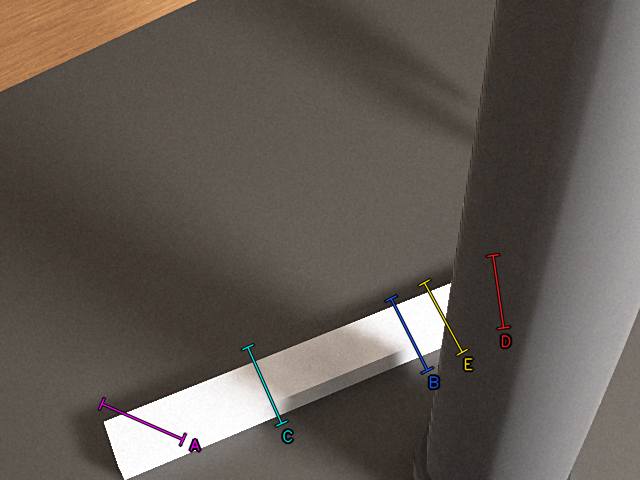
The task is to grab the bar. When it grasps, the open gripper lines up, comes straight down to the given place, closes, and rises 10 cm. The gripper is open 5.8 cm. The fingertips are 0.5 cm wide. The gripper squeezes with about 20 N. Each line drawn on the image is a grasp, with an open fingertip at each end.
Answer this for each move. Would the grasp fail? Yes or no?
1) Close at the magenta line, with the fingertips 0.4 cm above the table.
Yes
